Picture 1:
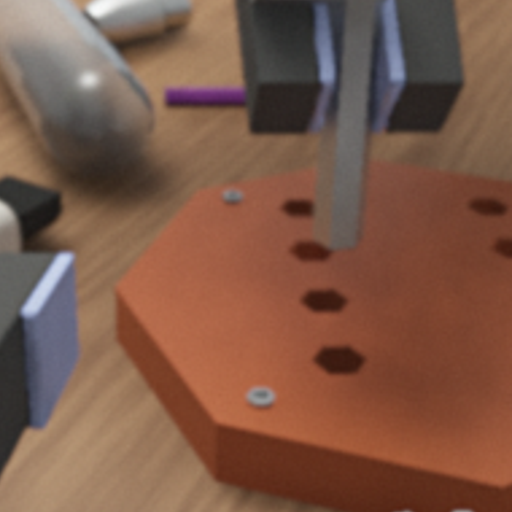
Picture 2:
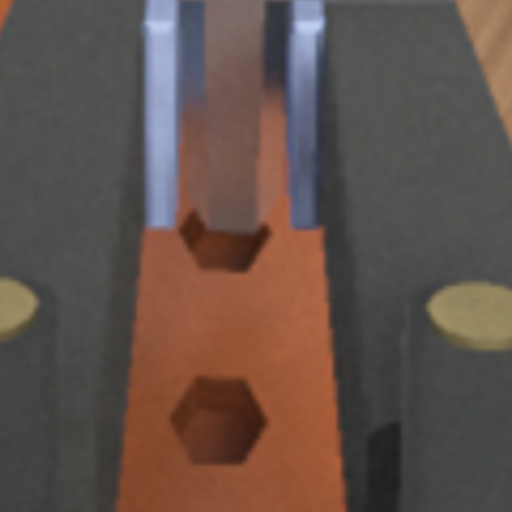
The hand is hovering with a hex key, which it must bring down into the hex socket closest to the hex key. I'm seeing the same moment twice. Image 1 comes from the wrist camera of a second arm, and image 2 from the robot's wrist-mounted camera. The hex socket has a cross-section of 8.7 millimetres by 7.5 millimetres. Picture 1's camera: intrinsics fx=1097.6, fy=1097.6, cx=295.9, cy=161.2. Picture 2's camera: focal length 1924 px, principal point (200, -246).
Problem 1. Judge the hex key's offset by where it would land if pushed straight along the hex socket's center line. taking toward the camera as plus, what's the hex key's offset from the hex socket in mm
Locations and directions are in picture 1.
-4.1 mm

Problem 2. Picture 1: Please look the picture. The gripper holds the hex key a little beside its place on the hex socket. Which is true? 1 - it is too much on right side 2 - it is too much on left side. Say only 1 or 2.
2

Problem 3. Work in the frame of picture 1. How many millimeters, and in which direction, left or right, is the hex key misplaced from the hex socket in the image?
1.6 mm, left
